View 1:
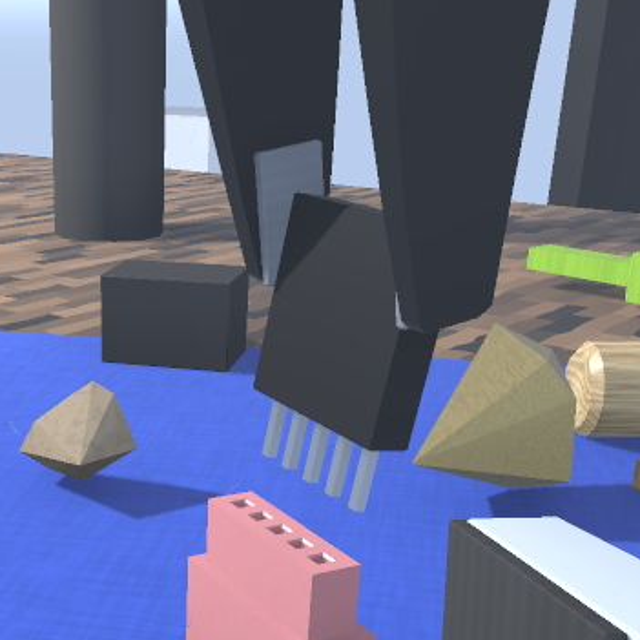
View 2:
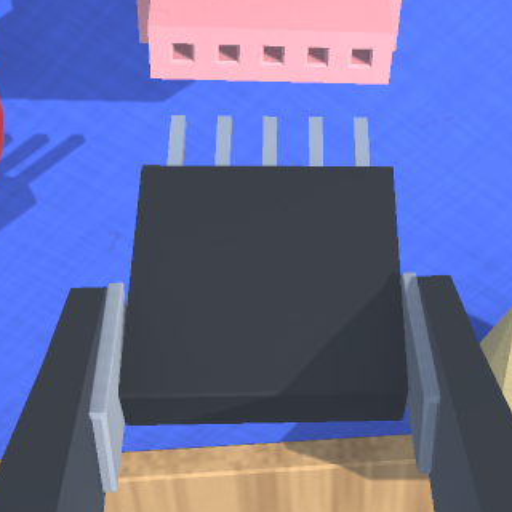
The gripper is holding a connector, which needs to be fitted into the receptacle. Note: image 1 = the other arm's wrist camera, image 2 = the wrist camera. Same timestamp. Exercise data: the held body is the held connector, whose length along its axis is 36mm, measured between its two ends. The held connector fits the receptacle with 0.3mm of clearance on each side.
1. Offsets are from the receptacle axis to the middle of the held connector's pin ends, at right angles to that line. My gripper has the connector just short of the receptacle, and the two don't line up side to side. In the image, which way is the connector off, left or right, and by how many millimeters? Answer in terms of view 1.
Right, 4 mm
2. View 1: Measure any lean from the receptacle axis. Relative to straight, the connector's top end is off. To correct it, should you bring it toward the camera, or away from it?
toward
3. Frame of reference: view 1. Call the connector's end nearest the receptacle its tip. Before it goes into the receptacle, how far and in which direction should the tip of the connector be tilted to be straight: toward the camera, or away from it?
4° away from the camera
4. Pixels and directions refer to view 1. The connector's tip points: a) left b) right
a
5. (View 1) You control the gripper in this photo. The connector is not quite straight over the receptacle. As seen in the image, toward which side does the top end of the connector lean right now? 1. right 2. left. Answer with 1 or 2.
1
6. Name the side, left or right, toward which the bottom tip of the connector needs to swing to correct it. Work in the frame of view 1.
right
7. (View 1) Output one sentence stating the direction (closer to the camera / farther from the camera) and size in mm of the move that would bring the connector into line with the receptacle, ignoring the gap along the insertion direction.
Move it 2 mm closer to the camera.
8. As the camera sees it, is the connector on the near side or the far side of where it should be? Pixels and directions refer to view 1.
the far side
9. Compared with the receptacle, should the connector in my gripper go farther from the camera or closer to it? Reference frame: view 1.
It should go closer to the camera.
